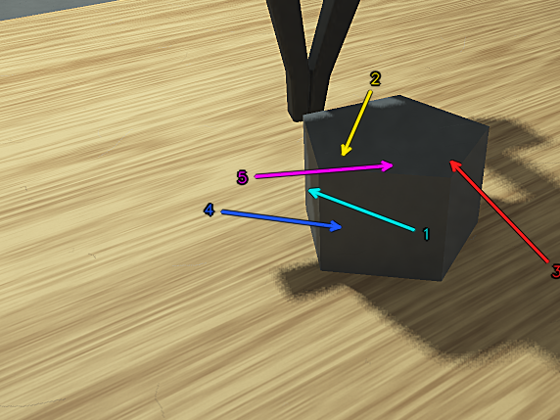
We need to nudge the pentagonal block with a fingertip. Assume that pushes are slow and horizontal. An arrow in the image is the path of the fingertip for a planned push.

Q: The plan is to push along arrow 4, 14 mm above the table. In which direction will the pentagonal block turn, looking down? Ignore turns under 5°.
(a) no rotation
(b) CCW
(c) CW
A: b
